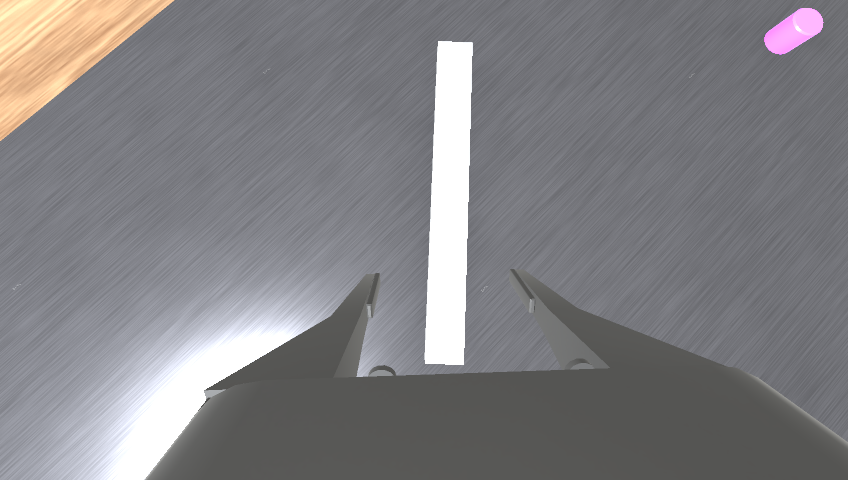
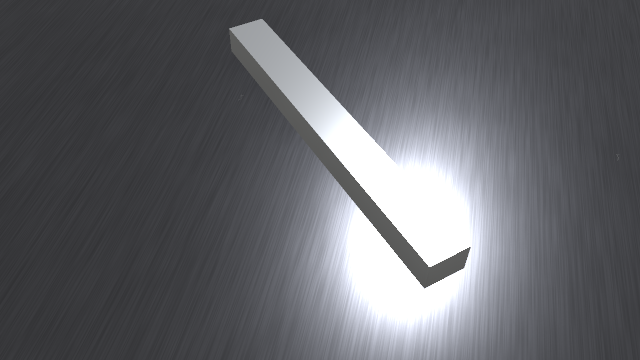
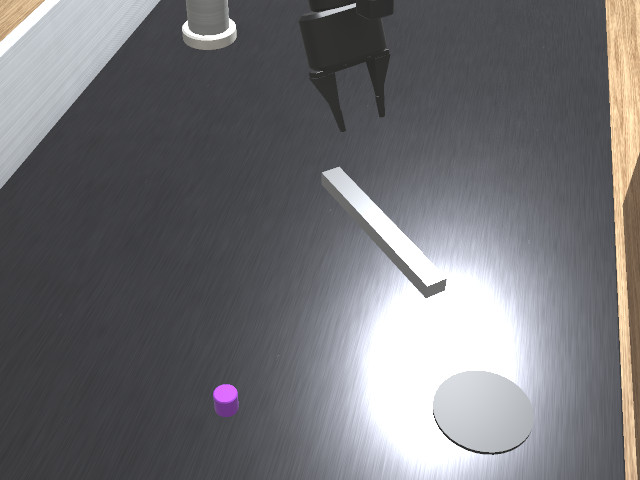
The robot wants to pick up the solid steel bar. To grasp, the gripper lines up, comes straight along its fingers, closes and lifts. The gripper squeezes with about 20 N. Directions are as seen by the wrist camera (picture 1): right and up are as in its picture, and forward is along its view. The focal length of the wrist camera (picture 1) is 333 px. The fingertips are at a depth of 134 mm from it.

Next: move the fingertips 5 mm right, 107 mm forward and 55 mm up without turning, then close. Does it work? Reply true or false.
false

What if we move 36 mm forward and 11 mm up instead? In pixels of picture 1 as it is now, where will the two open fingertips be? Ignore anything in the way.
(389, 248) and (491, 245)

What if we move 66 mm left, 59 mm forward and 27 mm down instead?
(280, 314) and (370, 311)
